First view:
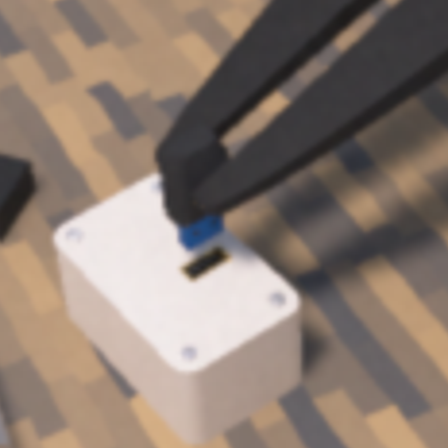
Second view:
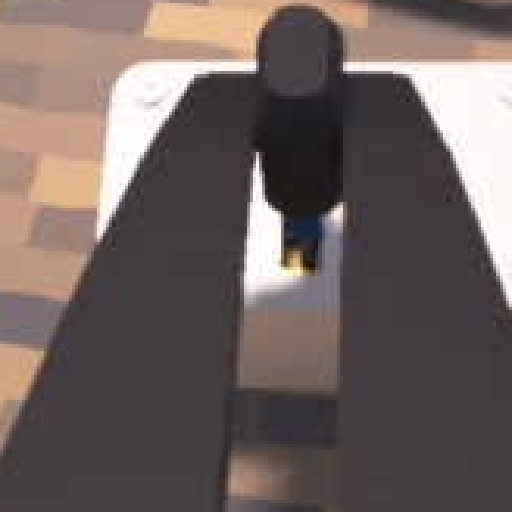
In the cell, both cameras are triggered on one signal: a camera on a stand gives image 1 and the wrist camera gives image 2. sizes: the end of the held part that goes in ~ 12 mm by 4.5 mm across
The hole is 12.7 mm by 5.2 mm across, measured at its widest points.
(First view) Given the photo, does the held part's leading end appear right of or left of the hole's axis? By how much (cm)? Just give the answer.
Left, 0.05 cm
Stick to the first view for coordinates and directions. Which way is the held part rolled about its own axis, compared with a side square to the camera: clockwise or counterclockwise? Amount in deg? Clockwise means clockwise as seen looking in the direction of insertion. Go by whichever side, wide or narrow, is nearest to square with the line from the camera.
Counterclockwise, 32°
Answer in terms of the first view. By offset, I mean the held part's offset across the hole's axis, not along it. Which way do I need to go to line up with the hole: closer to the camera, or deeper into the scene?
Closer to the camera.
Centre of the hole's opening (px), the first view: (205, 263)
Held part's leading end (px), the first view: (201, 237)
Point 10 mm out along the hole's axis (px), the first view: (203, 237)
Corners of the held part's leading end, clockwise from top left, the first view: (177, 243), (214, 222), (224, 231), (187, 253)
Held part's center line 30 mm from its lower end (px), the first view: (193, 156)
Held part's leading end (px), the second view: (308, 200)
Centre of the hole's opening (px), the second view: (298, 227)
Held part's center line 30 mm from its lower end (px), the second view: (299, 74)
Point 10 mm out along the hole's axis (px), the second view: (295, 192)
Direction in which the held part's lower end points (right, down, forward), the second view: [0.00, 0.56, 0.83]
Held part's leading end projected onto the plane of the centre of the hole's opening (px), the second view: (310, 230)
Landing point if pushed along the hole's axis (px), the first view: (203, 259)
